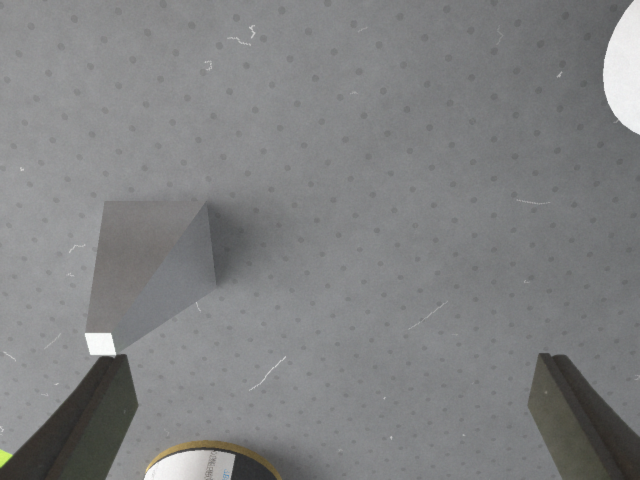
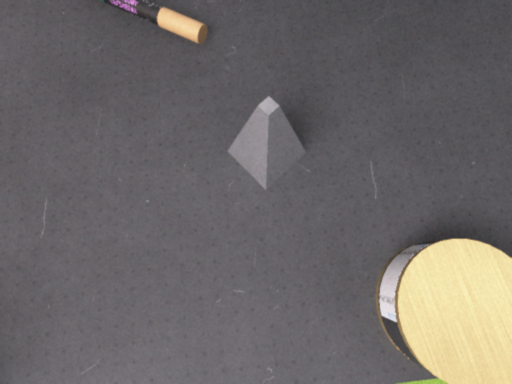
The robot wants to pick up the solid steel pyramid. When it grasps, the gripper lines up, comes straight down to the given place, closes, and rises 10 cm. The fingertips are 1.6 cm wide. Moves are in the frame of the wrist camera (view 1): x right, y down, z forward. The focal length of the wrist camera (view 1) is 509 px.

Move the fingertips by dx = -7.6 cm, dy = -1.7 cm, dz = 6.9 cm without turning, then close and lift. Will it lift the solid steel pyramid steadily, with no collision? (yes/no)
yes

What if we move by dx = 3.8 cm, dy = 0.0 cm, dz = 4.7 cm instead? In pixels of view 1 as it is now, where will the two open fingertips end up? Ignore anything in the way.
(303, 340) and (589, 339)

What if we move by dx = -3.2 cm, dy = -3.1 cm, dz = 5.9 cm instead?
(104, 242) and (367, 240)

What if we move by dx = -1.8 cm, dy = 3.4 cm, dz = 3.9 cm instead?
(121, 455) and (419, 455)

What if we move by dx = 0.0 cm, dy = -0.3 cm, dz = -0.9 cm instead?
(118, 377) and (549, 376)

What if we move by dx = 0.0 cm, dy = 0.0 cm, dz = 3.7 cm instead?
(177, 346) and (480, 345)

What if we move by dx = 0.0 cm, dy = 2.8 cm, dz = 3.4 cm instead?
(175, 443) and (483, 443)
